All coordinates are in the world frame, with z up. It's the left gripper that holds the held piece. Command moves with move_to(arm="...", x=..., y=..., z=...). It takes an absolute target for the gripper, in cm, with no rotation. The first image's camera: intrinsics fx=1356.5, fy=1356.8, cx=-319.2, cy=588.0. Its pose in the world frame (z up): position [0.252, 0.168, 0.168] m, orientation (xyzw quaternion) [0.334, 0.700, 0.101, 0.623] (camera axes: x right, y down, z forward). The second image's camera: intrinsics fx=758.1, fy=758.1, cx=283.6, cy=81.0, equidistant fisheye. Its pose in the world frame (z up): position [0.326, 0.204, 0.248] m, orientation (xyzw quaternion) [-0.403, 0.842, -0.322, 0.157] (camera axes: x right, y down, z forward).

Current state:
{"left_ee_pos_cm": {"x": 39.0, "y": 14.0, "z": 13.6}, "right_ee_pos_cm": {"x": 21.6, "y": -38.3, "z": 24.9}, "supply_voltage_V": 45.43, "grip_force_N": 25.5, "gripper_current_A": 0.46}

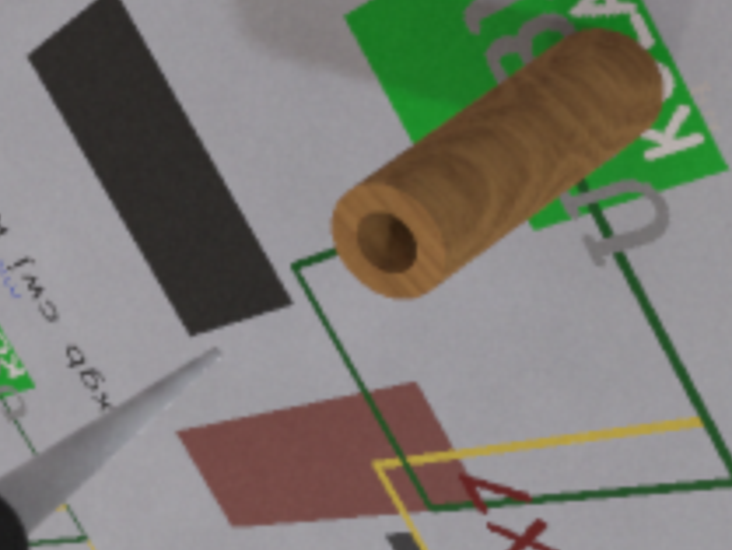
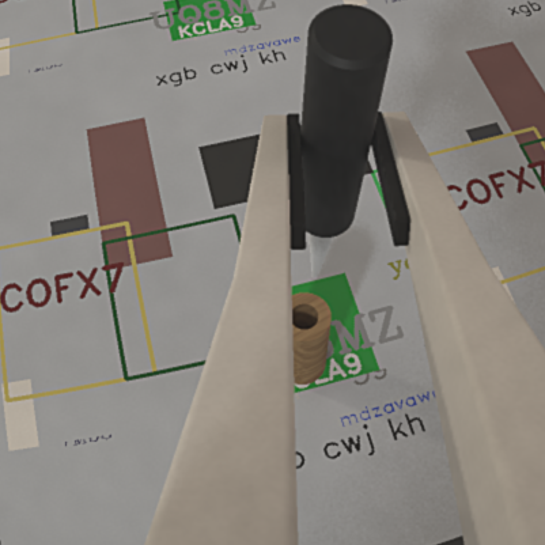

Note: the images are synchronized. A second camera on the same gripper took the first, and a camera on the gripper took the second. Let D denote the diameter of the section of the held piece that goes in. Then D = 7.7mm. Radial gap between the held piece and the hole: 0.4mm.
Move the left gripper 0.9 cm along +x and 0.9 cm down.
move_to(arm="left", x=39.9, y=14.0, z=12.7)
